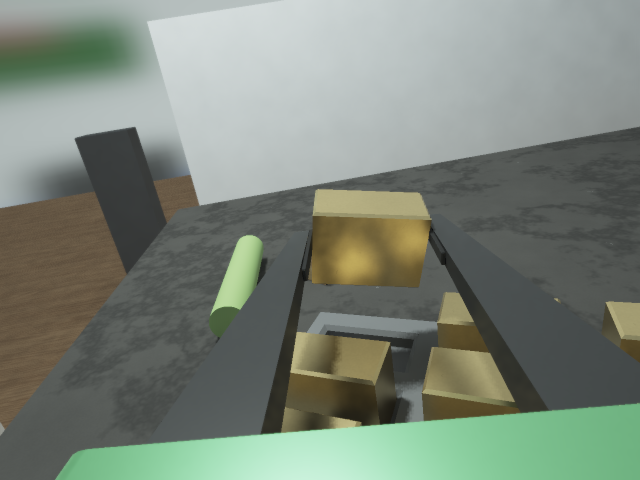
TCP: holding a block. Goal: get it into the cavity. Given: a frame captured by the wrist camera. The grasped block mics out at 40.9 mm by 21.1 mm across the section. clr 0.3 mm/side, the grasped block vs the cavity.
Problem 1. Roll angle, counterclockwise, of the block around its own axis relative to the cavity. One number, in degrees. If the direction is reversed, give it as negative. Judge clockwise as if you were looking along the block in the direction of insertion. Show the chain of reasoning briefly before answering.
Across its bottom, its midline runs from (315, 269) to (411, 272)
Matched to the cavity, that would run from (319, 260) to (411, 282)
So it's rolled about 19° counterclockwise
=> 19

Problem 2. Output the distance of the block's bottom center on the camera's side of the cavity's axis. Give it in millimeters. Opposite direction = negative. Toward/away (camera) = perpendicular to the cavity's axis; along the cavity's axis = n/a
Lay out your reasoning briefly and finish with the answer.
Bottom at (363, 271), cavity at (361, 345)
Gap along the axis ≈ 35.8 mm
Pushed straight in, it lands at (372, 343)
Its miss has a component of 1.5 px away from the camera
Scale that way ≈ 1.43 px/mm
Offset = 1.5 / 1.43 = 1.0 mm
=> -1.0

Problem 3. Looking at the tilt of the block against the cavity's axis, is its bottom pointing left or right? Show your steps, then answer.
Bottom at (363, 271)
30 mm back along its center line: (370, 204)
If it were straight, that would be at (354, 200)
The difference has a component of 14.4 px right
At about 2.71 px/mm, that's 14.4 / 2.71 = 5.3 mm
Its upper end leans asin(5.3 / 30) = 10° that way, so its bottom points left
=> left

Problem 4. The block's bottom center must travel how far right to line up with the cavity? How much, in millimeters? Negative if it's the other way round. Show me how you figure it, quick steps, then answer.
Bottom at (363, 271), cavity at (361, 345)
Gap along the axis ≈ 35.8 mm
Pushed straight in, it lands at (372, 343)
Its miss has a component of 11.5 px right
Scale that way ≈ 2.28 px/mm
Offset = 11.5 / 2.28 = 5.0 mm
=> -5.0

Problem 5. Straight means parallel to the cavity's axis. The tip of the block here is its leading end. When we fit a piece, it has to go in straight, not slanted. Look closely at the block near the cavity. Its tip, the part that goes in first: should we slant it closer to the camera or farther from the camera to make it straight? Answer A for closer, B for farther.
A

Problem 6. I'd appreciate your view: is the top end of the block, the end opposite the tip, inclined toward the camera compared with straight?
Yes

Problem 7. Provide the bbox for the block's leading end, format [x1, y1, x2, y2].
[314, 256, 415, 287]

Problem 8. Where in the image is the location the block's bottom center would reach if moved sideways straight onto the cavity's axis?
(351, 273)
